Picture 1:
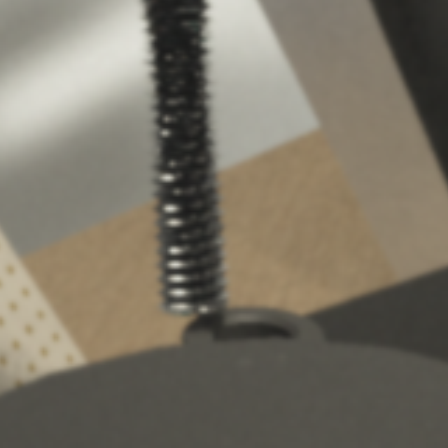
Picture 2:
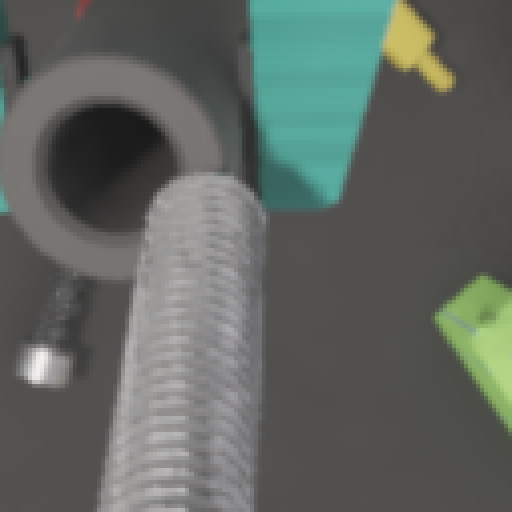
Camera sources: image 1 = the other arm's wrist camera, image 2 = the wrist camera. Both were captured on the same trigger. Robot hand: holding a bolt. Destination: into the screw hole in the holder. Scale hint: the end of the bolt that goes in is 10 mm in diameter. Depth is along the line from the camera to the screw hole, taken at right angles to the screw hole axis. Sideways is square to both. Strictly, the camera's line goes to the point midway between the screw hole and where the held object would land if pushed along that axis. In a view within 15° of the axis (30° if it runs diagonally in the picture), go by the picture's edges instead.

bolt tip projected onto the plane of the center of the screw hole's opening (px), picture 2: (209, 216)
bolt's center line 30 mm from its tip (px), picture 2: (185, 436)
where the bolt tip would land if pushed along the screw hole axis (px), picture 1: (194, 320)
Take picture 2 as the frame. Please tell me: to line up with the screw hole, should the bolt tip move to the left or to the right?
left
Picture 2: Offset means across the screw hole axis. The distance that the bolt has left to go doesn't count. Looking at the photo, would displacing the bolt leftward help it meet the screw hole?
Yes
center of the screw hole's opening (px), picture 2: (110, 173)
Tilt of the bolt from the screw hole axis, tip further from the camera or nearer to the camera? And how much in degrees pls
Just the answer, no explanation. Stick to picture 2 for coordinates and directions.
nearer, 6 deg
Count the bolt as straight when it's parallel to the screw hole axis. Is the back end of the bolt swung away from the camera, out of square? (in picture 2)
Yes
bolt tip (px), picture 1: (194, 307)
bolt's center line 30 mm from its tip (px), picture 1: (180, 86)
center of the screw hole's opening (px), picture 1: (252, 331)
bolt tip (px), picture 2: (207, 224)
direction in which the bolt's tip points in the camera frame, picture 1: [0.06, 0.98, 0.19]
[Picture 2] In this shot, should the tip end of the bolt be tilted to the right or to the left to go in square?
It should be tilted to the right.
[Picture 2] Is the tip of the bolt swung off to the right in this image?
No.
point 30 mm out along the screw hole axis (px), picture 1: (255, 107)
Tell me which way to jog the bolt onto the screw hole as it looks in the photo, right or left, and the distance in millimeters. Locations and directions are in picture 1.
Right, 7.9 millimeters
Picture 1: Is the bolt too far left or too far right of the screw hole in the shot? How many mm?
Left, 7.9 mm
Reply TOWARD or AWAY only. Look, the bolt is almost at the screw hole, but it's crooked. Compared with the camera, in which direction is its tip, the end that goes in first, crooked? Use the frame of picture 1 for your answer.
TOWARD
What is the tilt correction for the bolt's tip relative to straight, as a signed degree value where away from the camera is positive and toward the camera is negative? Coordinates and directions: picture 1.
+8°
